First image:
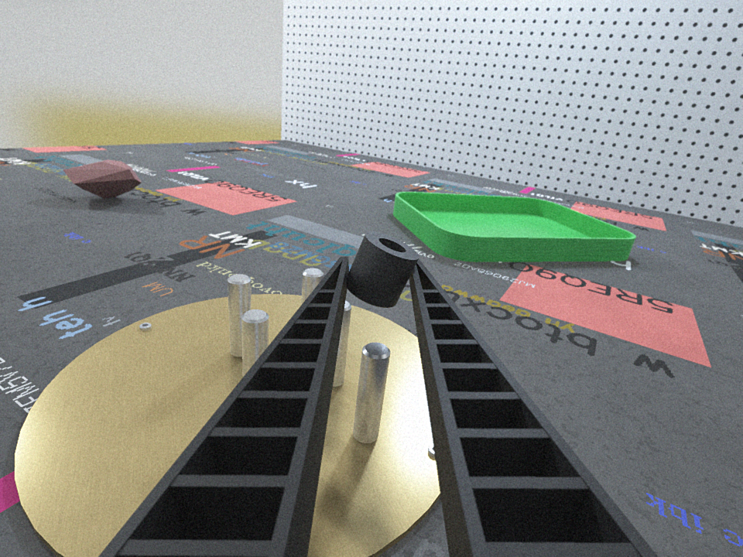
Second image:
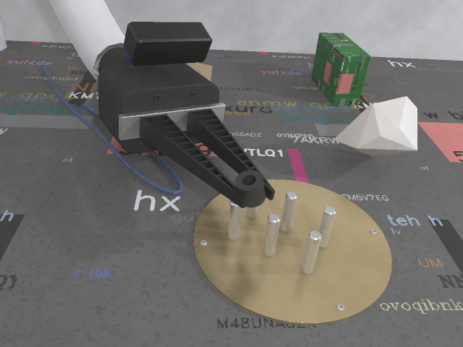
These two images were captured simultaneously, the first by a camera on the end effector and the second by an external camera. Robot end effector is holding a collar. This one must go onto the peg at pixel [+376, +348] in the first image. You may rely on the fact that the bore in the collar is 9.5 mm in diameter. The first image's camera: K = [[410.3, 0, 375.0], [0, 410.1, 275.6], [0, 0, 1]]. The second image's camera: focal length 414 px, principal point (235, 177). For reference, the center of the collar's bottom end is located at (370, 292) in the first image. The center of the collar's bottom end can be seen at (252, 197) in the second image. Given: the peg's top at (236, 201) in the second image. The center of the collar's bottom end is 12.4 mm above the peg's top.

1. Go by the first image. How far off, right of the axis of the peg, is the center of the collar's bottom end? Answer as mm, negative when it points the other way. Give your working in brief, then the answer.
Leading end at (370, 292), peg at (376, 348)
Gap along the axis ≈ 12.4 mm
Pushed straight on, it lands at (366, 324)
Its miss has a component of 12.5 px left
Scale that way ≈ 3.04 px/mm
Offset = 12.5 / 3.04 = 4.1 mm
Final answer: -4.1

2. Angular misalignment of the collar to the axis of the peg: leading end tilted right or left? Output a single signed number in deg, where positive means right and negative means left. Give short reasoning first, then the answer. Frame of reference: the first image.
Leading end at (370, 292)
10 mm back along its center line: (382, 266)
If it were straight, that would be at (373, 264)
The difference has a component of 8.8 px right
At about 3.09 px/mm, that's 8.8 / 3.09 = 2.8 mm
Its rear end leans asin(2.8 / 10) = 16° that way, so its leading end points left
Final answer: -16

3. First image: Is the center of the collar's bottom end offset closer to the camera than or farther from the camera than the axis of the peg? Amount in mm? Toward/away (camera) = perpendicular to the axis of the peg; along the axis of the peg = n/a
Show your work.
The first image: leading end at (370, 292), peg at (376, 348)
The second image: leading end at (252, 197), peg at (236, 201)
Let g be the gap along the axis, d the offset away from the first image's camera, and s the offset to the right in the first image
s ≈ -4.1 mm
In the first image it looks 18.0 mm out along the axis: 0.84 g + 0.55 d + 0.01 s = 18.0
In the second image it looks 3.7 mm out along the axis: 0.77 g - 0.53 d - 0.35 s = 3.7
Solving: g = 12.4 mm, d = 13.8 mm
Final answer: Farther, 13.8 mm
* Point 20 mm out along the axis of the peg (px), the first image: (384, 291)
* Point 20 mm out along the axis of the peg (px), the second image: (238, 179)
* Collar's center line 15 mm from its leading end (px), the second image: (249, 183)
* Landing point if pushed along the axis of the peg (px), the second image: (251, 211)
